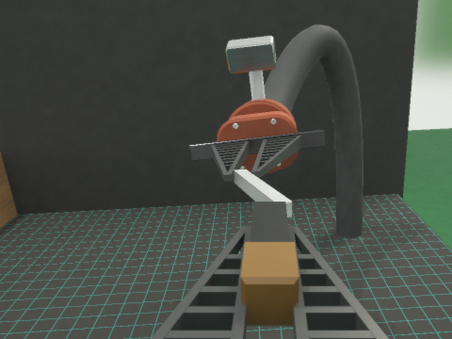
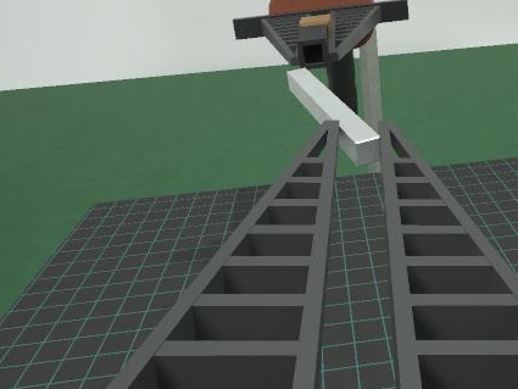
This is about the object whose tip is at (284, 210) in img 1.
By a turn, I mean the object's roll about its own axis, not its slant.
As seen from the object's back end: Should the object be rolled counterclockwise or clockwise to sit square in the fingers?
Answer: Clockwise
